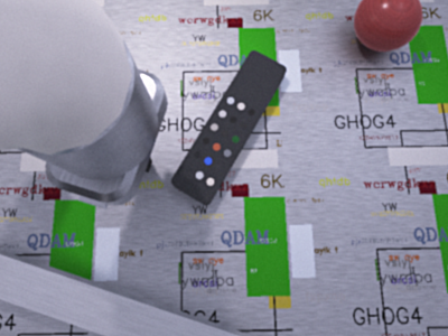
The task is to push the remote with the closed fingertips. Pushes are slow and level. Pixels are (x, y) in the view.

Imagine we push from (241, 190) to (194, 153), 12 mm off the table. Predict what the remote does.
It slides, and turns clockwise by about 25° (seen from above).
